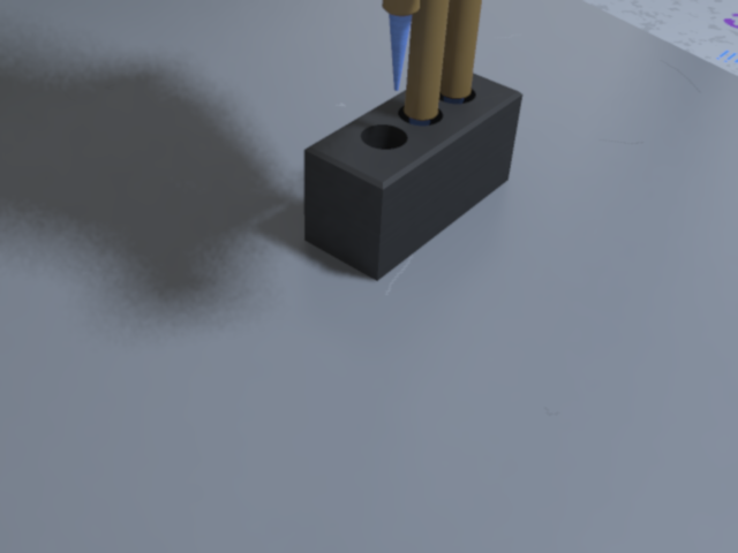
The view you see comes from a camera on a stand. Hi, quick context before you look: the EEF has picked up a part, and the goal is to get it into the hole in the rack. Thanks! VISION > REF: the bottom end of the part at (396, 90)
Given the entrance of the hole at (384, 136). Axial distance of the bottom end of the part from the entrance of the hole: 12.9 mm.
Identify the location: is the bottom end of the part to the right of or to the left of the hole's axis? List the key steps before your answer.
Tip at (396, 90), hole at (384, 136)
Gap along the axis ≈ 12.9 mm
Pushed straight in, it lands at (393, 130)
Its miss has a component of 8.9 px to the right
Scale that way ≈ 3.54 px/mm
Offset = 8.9 / 3.54 = 2.5 mm
=> right
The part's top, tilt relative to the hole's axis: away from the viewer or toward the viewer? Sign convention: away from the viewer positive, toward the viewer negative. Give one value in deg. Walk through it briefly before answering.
Tip at (396, 90)
20 mm back along its center line: (399, 21)
If it were straight, that would be at (401, 21)
The difference has a component of 0.0 px away from the viewer
At about 1.67 px/mm, that's 0.0 / 1.67 = 0.0 mm
Its top leans asin(0.0 / 20) = 0° that way
=> 0
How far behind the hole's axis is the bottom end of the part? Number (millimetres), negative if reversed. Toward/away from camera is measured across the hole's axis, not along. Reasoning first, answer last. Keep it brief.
Tip at (396, 90), hole at (384, 136)
Gap along the axis ≈ 12.9 mm
Pushed straight in, it lands at (393, 130)
Its miss has a component of 6.8 px away from the viewer
Scale that way ≈ 1.87 px/mm
Offset = 6.8 / 1.87 = 3.6 mm
=> 3.6
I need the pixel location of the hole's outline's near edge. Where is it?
(383, 149)
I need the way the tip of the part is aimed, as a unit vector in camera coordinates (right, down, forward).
[-0.03, 0.76, 0.65]
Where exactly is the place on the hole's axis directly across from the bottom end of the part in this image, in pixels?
(386, 95)
